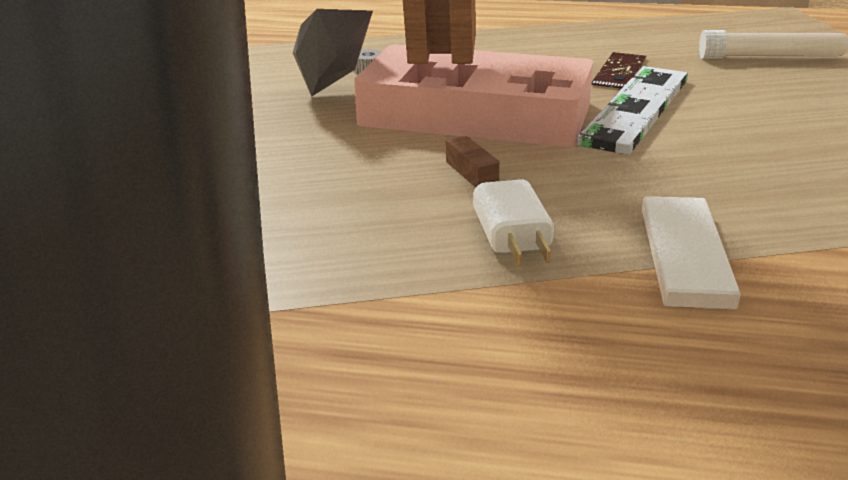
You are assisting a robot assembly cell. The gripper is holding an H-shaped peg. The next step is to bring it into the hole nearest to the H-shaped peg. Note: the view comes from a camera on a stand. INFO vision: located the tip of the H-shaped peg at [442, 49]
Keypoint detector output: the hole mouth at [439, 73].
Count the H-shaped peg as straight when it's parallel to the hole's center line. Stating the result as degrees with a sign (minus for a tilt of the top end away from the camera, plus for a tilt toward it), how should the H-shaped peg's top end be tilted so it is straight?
-10°

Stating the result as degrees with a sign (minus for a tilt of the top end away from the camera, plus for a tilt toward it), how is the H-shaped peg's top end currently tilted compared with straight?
+10°

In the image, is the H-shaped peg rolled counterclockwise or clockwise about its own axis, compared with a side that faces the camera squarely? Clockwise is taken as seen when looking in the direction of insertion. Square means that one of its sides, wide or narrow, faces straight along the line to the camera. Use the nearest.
Clockwise

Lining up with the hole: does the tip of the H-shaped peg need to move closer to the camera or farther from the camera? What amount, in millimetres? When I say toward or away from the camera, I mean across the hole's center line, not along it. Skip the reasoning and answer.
Closer, 8.4 mm

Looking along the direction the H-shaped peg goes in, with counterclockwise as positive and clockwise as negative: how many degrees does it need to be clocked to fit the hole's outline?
-11°

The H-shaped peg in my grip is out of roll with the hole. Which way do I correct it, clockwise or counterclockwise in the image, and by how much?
Clockwise, by 11°.

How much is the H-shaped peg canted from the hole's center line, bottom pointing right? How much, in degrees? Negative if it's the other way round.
2
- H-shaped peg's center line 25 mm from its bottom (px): [440, 9]
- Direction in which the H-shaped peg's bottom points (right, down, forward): [0.06, 0.76, 0.65]
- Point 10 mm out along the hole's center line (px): [439, 56]
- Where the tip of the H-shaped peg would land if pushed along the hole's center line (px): [442, 68]
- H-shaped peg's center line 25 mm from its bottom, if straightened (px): [442, 6]
